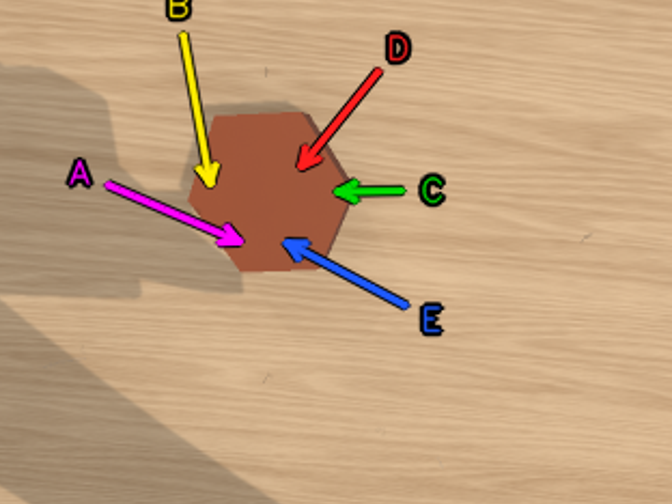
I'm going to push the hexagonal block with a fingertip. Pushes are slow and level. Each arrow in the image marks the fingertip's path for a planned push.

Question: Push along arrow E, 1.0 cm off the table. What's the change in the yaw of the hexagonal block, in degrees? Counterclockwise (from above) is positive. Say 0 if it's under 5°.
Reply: -21
